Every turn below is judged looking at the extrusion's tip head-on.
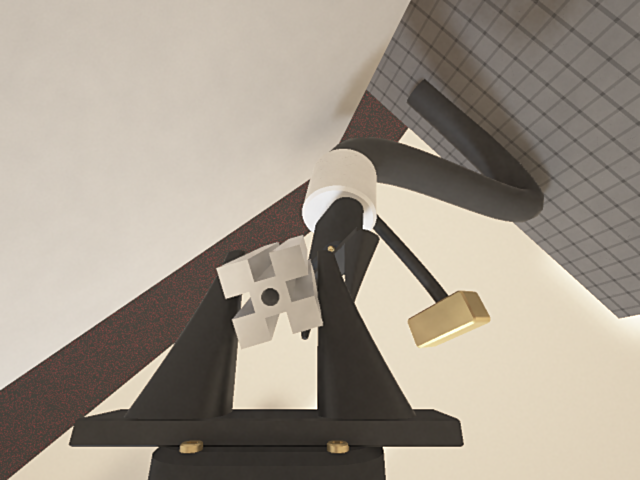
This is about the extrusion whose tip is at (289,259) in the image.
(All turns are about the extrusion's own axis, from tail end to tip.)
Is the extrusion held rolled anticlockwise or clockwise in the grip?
clockwise
